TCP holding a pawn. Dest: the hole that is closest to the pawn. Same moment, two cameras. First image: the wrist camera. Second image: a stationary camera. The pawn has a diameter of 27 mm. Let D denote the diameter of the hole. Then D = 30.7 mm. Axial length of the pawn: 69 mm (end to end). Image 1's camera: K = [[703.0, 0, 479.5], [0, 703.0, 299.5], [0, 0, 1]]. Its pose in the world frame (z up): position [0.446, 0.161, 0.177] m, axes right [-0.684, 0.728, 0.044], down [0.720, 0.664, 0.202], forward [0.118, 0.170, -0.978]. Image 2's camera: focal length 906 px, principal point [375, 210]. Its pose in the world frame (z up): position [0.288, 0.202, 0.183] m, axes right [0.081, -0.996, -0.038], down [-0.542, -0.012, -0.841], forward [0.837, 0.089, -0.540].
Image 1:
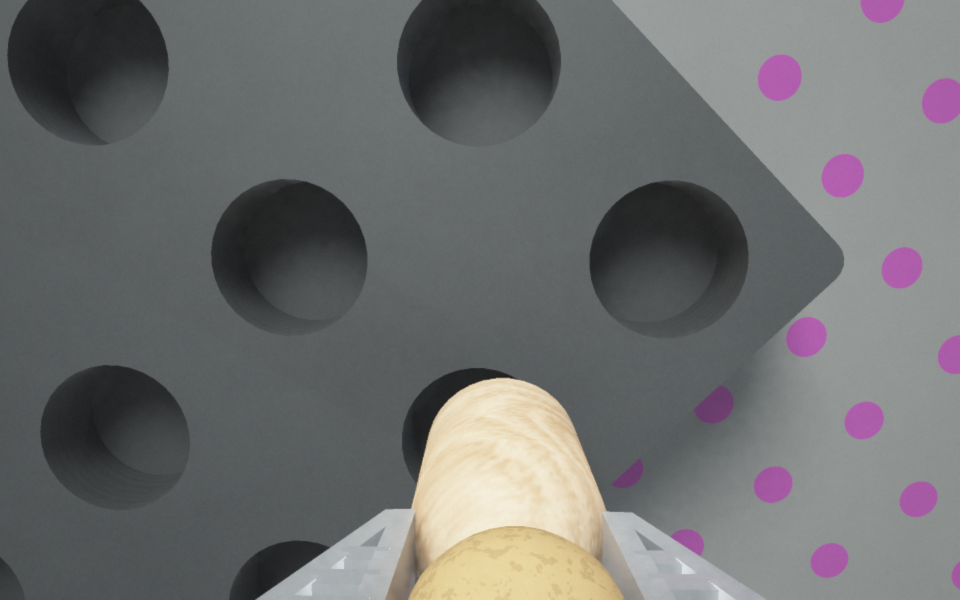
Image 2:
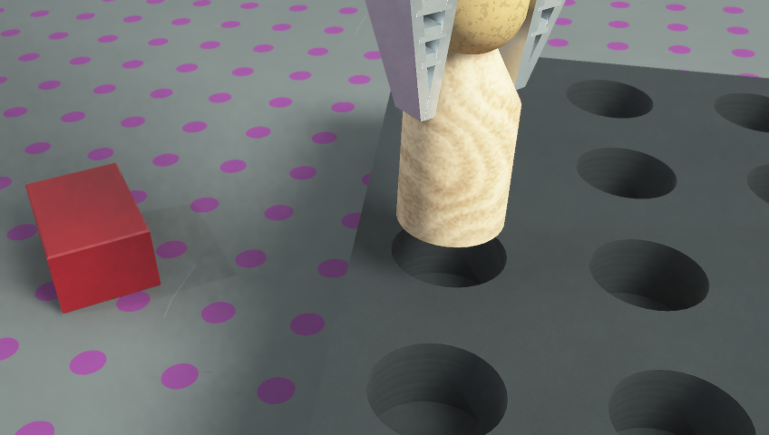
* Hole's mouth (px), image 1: [477, 442]
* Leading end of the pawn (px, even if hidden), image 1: [502, 450]
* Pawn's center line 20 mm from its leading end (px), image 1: [505, 497]
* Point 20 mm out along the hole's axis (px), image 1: [475, 481]
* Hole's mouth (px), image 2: [448, 251]
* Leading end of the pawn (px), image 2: [450, 217]
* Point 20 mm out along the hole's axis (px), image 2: [456, 187]
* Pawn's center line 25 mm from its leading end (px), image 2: [459, 129]
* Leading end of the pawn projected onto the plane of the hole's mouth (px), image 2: [444, 264]
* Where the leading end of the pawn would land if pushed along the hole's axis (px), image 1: [501, 424]
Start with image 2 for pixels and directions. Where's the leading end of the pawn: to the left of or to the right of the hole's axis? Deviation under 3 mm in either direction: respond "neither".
neither
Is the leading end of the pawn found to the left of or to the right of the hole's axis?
Left
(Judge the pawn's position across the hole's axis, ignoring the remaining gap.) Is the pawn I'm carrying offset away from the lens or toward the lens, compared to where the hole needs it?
It's offset toward the lens.
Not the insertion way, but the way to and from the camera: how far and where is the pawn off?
6 mm too close to the camera
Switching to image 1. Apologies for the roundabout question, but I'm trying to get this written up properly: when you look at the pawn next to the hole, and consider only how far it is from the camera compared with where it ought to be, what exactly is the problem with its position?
It's too close to the camera
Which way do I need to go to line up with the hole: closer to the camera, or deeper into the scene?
Deeper into the scene.
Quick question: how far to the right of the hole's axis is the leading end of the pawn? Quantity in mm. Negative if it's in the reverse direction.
+5
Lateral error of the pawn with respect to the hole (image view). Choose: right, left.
Right
